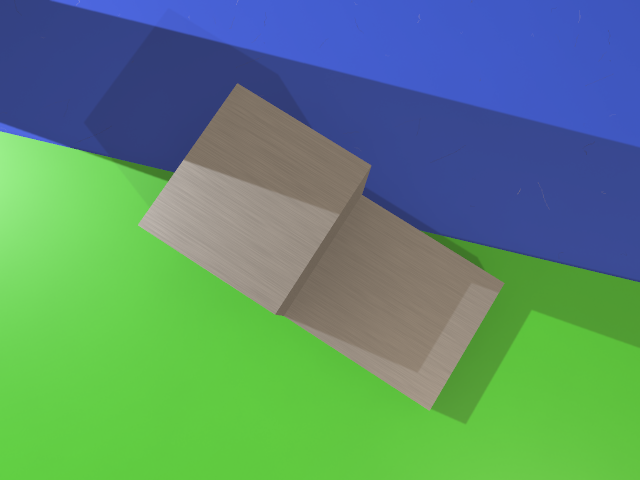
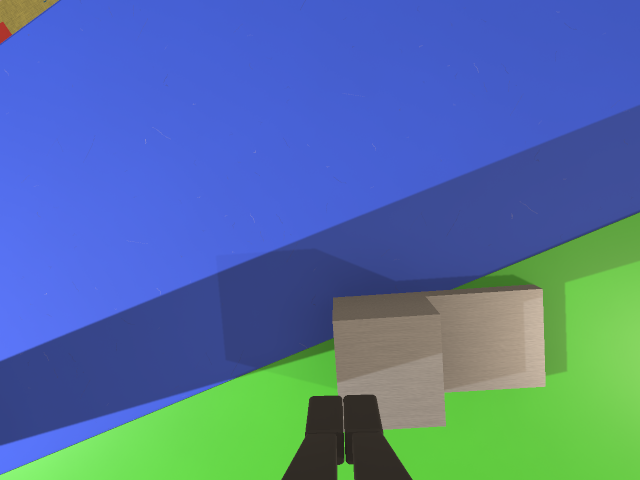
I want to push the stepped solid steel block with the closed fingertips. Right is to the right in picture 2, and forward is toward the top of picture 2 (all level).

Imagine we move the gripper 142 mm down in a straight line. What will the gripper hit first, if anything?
The stepped solid steel block
